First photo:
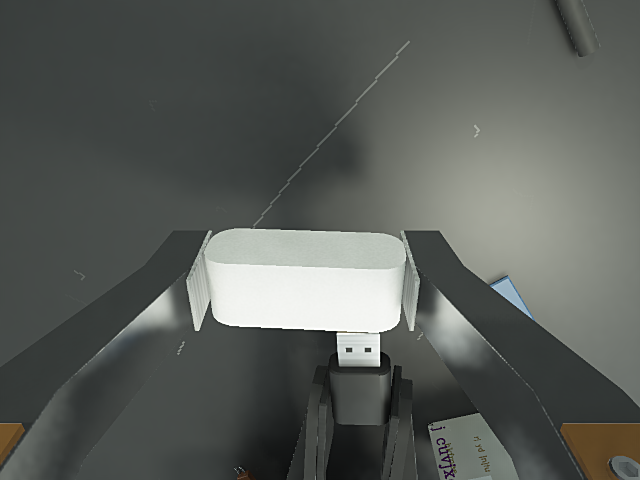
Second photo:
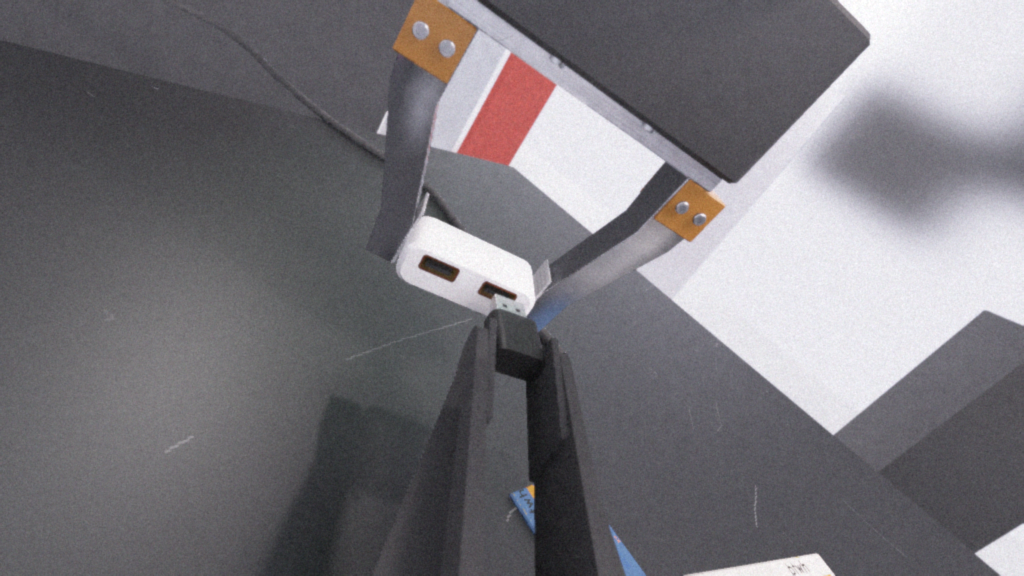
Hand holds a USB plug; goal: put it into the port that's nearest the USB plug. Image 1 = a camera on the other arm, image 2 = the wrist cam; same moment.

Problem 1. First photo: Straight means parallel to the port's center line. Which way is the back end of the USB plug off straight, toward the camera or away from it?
Toward the camera, by 2°.
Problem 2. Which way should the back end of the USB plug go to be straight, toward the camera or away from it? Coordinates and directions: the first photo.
Away from the camera, by 2°.
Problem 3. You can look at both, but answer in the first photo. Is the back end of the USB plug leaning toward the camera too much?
Yes
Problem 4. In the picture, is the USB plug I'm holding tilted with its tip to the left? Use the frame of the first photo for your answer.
Yes
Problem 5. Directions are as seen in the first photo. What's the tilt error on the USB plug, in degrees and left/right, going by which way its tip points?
4° left
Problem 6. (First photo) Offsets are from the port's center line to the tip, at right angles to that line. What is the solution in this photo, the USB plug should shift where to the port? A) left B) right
A
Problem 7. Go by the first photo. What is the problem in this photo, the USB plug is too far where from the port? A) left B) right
B
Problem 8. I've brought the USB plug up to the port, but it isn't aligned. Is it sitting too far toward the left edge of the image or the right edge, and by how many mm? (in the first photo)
The right edge, 3.8 mm
